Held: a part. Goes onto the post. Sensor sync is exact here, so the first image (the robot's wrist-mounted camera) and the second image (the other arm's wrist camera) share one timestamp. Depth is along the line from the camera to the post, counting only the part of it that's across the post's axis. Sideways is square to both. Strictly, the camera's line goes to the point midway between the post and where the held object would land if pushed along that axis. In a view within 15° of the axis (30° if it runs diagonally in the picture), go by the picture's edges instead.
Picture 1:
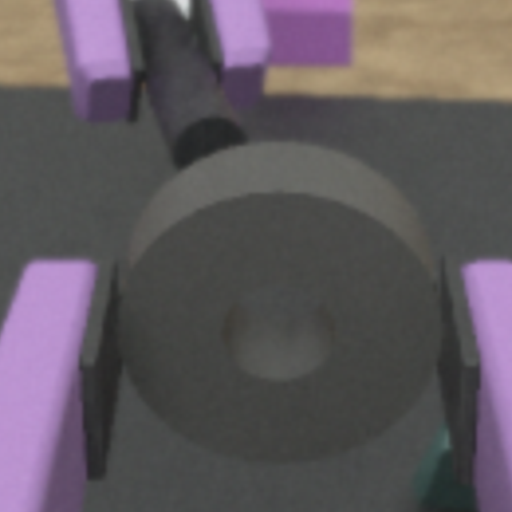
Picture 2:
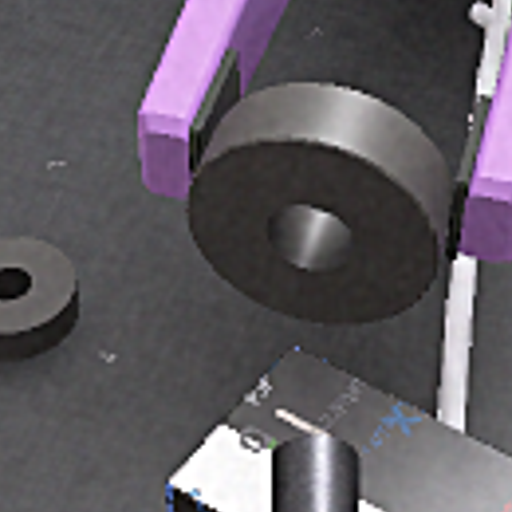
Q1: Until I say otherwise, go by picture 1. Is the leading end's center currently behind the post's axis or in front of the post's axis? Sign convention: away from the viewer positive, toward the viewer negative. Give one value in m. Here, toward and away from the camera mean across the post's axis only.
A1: -0.001
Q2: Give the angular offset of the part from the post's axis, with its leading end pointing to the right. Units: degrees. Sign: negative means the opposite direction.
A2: 13.8
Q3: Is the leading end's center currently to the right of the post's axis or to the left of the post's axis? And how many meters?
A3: 0.001 m right
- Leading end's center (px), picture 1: [279, 274]
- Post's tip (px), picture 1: [210, 151]
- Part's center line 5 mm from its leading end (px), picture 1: [279, 305]
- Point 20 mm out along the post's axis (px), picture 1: [252, 243]
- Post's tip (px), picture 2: [315, 460]
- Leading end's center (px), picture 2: [310, 238]
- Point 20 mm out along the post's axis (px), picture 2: [315, 307]
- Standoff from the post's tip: 0.029 m
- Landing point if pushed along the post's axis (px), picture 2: [309, 451]
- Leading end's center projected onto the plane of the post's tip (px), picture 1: [215, 138]
